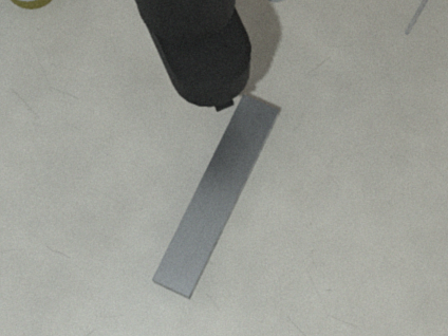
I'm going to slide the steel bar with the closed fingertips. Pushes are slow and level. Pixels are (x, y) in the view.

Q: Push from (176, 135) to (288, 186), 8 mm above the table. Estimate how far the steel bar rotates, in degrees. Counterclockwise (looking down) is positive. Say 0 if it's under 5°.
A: -45
